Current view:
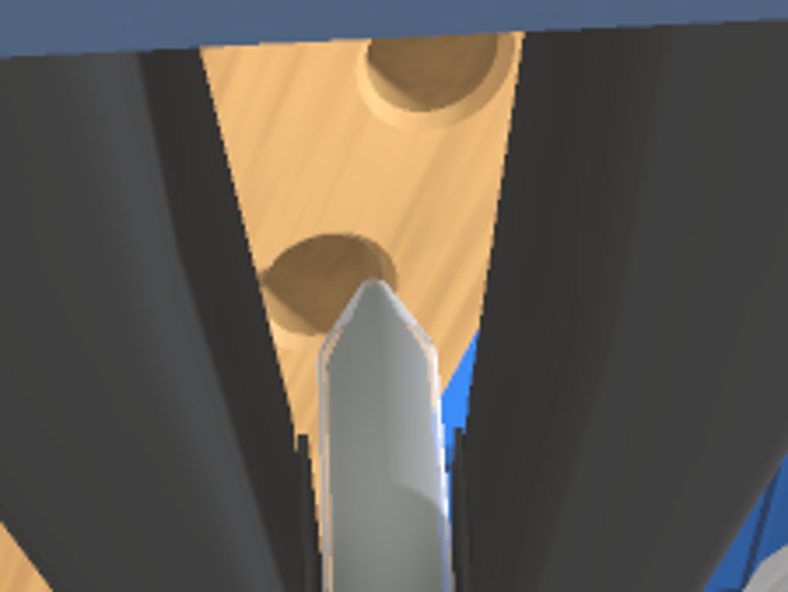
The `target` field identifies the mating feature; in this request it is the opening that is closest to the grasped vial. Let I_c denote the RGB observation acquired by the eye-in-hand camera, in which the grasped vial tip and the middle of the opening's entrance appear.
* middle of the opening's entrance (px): (325, 294)
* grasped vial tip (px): (373, 290)
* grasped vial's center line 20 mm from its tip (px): (381, 443)
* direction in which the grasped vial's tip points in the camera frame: [-0.04, -0.82, 0.57]
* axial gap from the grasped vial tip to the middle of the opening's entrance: 2.4 mm
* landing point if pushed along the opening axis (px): (367, 273)
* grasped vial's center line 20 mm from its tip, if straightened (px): (428, 437)
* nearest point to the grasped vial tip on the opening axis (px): (330, 310)

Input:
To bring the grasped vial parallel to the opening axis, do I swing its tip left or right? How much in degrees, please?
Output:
12° left

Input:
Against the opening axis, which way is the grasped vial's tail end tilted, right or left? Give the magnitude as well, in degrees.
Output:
12° left

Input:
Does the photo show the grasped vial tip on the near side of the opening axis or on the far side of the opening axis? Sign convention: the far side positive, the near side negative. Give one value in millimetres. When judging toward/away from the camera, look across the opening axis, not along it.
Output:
-0.5
